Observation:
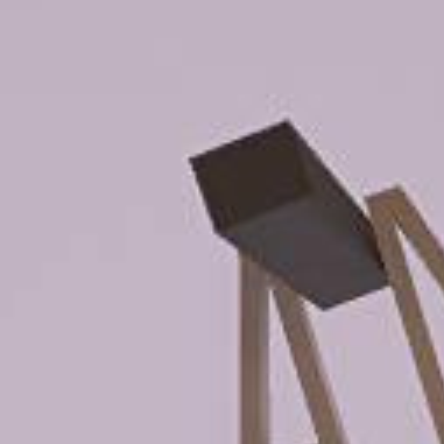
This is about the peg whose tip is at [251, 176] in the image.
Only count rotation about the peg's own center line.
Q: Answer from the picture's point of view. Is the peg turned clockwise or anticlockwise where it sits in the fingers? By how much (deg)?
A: 2 degrees anticlockwise
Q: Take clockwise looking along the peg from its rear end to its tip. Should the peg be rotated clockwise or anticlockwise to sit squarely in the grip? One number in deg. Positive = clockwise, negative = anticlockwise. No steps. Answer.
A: -2
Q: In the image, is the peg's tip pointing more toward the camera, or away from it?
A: Toward
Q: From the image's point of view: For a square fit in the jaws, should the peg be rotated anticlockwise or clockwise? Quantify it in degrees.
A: 2 degrees clockwise
